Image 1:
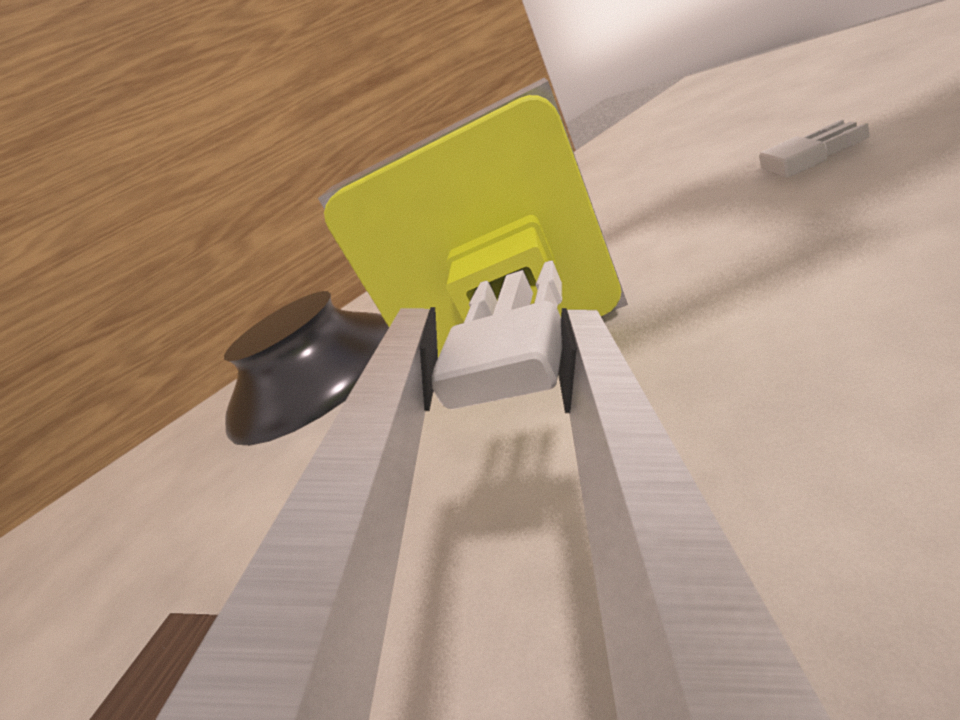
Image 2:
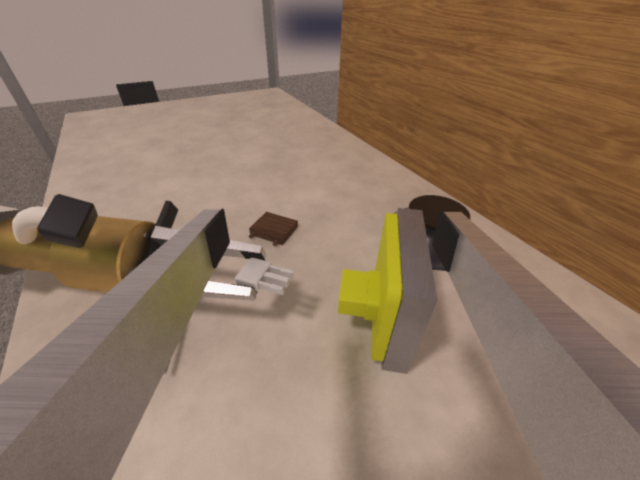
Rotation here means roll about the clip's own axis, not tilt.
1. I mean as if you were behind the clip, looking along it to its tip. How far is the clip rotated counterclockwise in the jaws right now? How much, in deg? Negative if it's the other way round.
25
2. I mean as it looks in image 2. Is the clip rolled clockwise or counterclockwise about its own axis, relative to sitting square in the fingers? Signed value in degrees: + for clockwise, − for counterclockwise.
25
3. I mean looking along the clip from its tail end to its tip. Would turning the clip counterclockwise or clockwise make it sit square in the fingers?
clockwise
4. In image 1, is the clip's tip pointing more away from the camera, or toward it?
away
